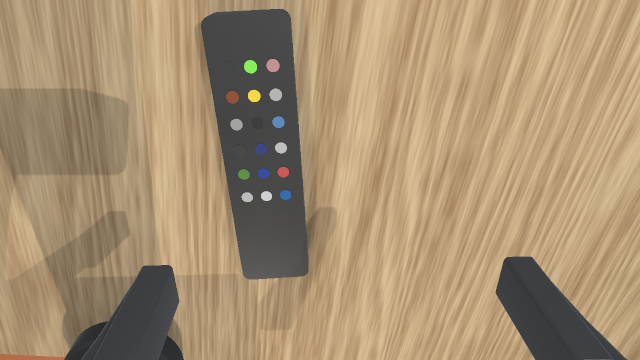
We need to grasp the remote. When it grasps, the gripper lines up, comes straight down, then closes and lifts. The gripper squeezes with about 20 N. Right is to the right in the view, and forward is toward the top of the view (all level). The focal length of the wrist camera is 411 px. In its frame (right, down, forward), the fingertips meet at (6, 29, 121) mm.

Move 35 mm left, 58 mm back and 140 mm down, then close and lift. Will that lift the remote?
Yes.

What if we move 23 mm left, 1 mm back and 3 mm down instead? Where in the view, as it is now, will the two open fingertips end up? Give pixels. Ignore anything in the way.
(100, 282) and (418, 273)

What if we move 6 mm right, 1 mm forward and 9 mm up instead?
(189, 303) and (535, 294)
